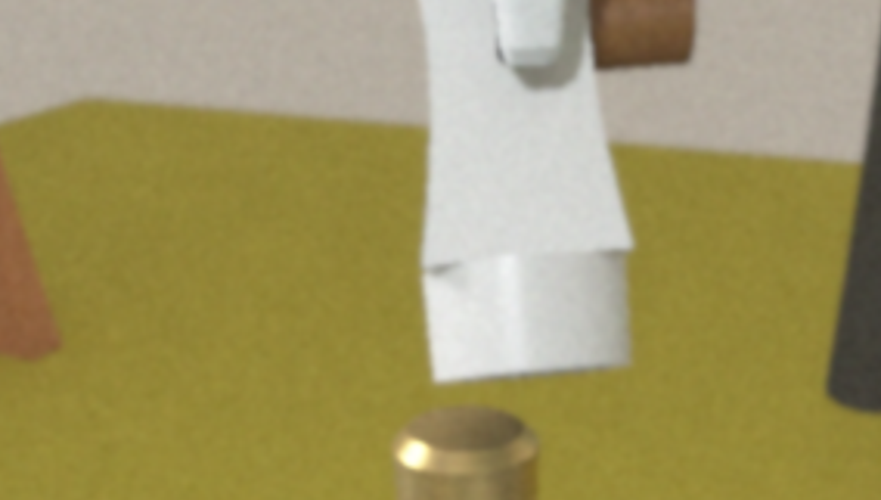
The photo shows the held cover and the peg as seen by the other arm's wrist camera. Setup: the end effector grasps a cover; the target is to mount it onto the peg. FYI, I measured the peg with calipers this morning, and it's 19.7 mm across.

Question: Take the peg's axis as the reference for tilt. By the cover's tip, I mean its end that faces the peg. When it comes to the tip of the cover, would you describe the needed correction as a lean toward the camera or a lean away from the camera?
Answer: Away

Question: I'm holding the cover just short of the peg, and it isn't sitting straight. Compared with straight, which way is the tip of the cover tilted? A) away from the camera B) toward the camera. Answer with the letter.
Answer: B

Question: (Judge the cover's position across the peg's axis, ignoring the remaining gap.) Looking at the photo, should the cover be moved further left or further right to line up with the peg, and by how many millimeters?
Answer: Further left, 9.0 mm

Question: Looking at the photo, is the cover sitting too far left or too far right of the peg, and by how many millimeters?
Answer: Too far right, 9.0 mm

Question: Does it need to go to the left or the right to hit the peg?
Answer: left

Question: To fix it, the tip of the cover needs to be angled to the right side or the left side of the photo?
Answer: It needs to be angled to the left side.

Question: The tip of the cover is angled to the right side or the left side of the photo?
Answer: It is angled to the right side.

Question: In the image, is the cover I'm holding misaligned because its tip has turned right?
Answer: Yes
